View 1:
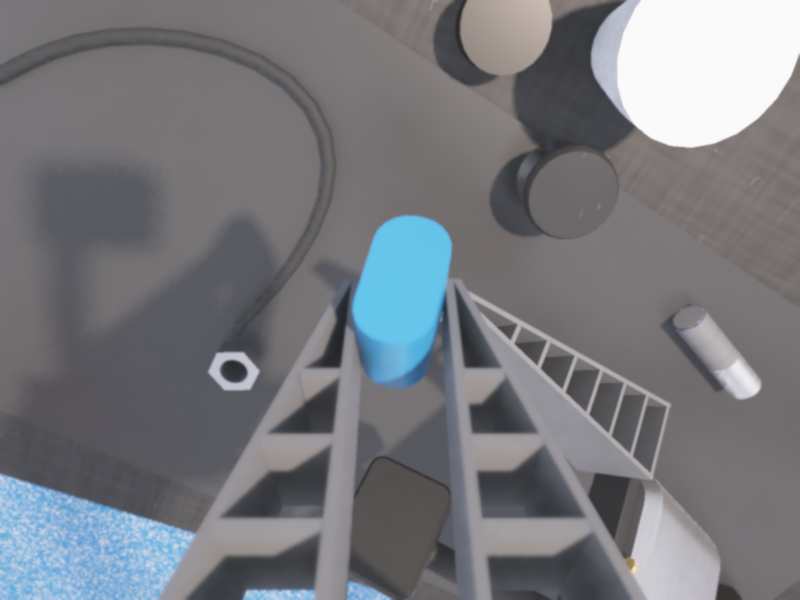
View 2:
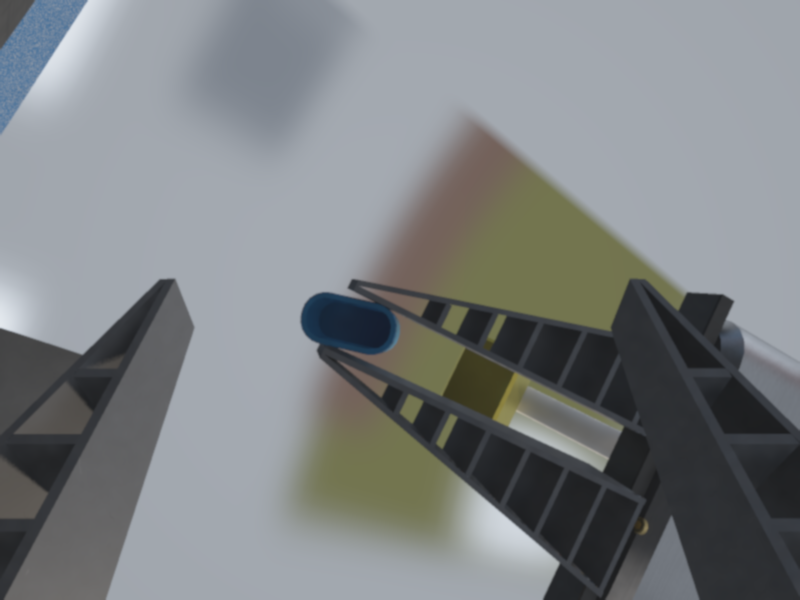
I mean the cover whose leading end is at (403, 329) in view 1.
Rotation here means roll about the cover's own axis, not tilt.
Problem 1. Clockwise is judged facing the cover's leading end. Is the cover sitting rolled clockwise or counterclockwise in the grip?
counterclockwise
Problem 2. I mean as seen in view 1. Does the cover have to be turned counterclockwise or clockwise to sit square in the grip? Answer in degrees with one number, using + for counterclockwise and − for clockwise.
13
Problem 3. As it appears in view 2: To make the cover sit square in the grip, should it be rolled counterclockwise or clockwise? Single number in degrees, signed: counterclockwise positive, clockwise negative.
-13
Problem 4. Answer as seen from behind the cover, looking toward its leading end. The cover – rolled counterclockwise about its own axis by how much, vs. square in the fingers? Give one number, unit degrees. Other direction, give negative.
-13
